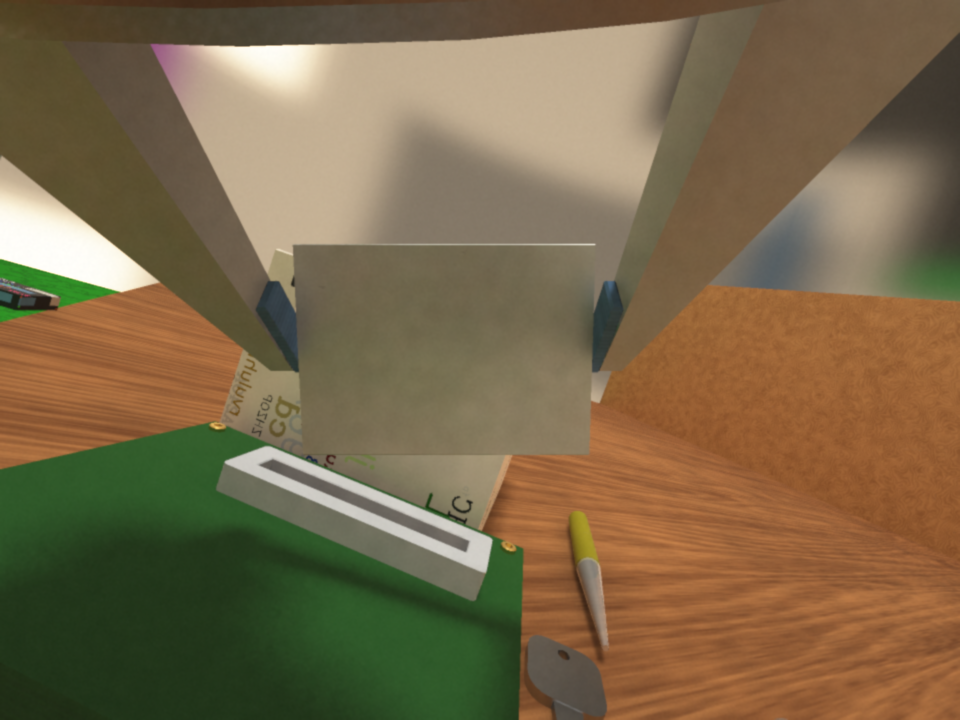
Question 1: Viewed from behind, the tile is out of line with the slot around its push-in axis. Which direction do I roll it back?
Clockwise

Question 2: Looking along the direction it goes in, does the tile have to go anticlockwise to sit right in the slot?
No

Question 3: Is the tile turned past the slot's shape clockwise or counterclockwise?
counterclockwise

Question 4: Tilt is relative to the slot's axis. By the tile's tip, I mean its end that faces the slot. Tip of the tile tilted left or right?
Right

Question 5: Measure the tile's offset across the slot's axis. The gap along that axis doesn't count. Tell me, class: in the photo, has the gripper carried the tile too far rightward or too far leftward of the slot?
It has carried it too far rightward.

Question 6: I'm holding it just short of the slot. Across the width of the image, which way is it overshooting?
To the right.

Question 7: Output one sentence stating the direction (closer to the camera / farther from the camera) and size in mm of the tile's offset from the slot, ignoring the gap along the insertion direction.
The tile is 23.9 mm closer to the camera.

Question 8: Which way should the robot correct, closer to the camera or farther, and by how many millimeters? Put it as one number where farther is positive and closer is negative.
+23.9 mm

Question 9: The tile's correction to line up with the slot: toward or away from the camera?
Away

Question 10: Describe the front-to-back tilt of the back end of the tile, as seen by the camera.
Leaning toward the camera

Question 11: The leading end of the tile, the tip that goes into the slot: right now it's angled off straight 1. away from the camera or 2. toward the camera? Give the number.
1

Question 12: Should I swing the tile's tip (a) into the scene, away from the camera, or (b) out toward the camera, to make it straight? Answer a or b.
b
